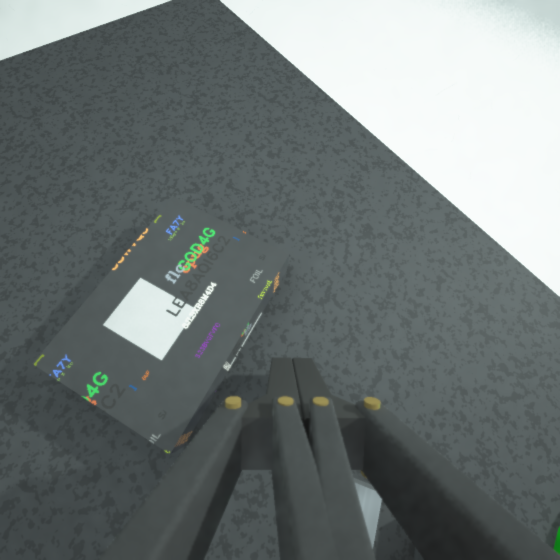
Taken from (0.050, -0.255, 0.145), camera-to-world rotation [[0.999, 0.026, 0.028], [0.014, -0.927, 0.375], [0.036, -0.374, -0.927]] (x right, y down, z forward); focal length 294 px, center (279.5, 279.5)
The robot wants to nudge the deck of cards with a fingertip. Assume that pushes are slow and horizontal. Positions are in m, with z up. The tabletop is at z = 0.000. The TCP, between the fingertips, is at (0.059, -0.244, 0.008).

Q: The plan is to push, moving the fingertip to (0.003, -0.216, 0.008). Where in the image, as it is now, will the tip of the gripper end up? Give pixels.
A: (172, 308)

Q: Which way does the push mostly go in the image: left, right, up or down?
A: left

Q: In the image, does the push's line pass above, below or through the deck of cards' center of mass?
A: Through it

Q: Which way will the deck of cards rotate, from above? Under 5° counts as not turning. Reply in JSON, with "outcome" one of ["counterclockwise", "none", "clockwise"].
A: {"outcome": "none"}
